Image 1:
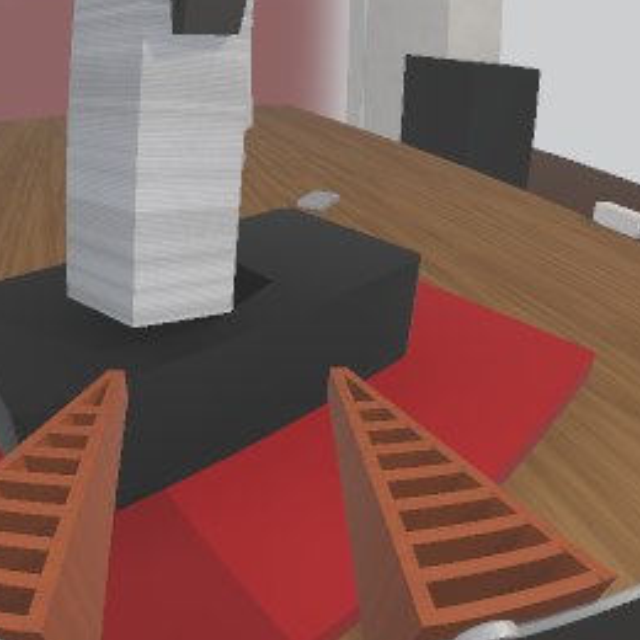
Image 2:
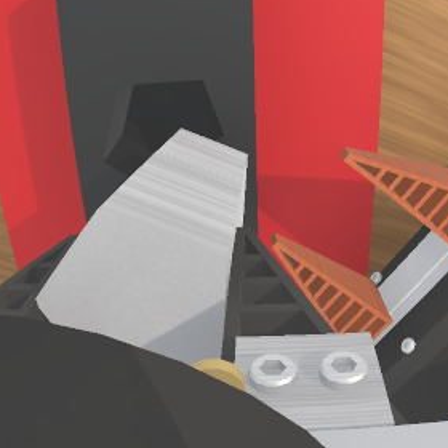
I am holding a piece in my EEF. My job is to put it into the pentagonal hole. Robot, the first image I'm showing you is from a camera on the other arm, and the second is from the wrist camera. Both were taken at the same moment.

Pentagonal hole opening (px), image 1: [185, 282]
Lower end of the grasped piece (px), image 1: [152, 294]
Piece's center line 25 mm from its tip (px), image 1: [156, 169]
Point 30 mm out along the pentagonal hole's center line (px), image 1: [181, 150]
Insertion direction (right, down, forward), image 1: [0.00, 0.93, 0.36]
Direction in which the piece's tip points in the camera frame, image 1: [-0.07, 0.97, 0.24]
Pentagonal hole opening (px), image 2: [164, 137]
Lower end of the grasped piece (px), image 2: [197, 185]
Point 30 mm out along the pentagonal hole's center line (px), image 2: [149, 174]
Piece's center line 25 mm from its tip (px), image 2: [184, 211]
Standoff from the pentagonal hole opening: 4.3 mm
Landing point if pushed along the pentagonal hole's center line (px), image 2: [198, 179]
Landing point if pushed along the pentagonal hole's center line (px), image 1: [153, 313]

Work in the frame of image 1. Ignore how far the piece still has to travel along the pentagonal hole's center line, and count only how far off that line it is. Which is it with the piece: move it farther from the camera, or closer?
Move it farther from the camera, 14.2 mm.

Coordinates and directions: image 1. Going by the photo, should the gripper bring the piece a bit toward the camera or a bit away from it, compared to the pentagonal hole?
A bit away from the camera, 14.2 mm.

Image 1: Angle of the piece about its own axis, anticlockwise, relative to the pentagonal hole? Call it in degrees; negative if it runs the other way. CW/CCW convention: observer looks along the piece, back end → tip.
-24

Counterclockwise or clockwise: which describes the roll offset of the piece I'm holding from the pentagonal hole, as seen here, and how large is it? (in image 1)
Clockwise, 24°.

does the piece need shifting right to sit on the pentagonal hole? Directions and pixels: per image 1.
yes

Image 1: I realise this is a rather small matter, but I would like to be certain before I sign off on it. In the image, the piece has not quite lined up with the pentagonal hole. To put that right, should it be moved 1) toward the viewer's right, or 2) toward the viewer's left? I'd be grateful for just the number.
1

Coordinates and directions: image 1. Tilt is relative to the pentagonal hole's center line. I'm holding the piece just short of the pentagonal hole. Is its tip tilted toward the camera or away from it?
Toward the camera.

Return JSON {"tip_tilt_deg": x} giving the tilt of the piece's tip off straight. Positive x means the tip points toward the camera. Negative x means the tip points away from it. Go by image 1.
{"tip_tilt_deg": 6}

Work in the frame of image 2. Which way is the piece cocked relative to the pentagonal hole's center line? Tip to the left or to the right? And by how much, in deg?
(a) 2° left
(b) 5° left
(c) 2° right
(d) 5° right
d

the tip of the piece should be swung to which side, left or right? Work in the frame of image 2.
left

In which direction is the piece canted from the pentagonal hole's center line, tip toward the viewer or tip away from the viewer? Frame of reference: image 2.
Away

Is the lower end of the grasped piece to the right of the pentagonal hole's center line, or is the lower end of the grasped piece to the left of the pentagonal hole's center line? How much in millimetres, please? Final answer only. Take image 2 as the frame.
Right, 12.6 mm
